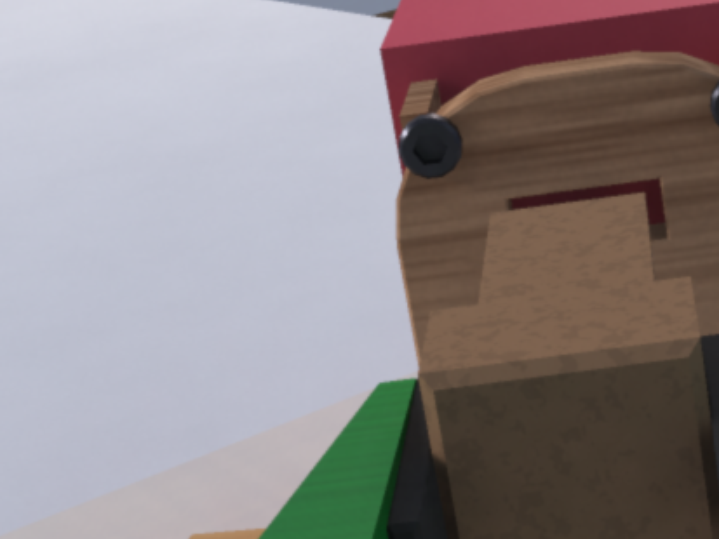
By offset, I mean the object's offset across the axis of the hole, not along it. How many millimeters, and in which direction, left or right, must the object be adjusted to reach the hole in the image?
1.6 mm, right
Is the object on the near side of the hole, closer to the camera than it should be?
Yes
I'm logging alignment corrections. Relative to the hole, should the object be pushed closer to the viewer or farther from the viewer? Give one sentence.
It should be pushed farther from the viewer.
